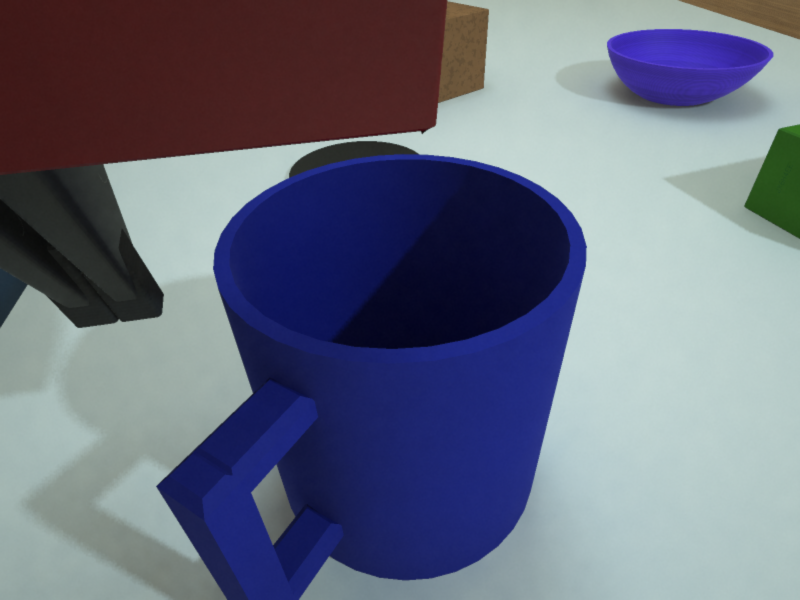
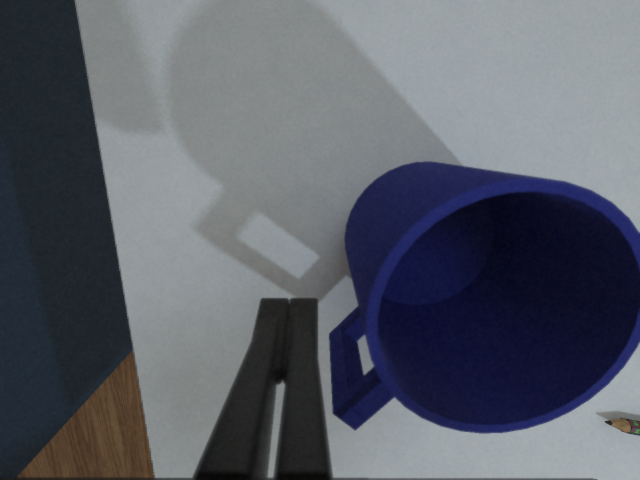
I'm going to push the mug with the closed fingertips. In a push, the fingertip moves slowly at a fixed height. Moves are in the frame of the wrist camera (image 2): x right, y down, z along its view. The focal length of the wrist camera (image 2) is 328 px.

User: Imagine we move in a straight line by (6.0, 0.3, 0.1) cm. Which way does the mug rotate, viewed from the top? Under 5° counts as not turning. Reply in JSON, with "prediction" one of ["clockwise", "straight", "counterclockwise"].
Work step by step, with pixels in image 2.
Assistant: The push goes from (289, 305) to (468, 313).
In image 2, it goes mostly right.
The center of mass is at (434, 270). Projected to the push's height, it's at (474, 314).
The push's line passes through the center of mass.
Pushing right, through the center of mass, slides it with almost no turn.
Answer: {"prediction": "straight"}
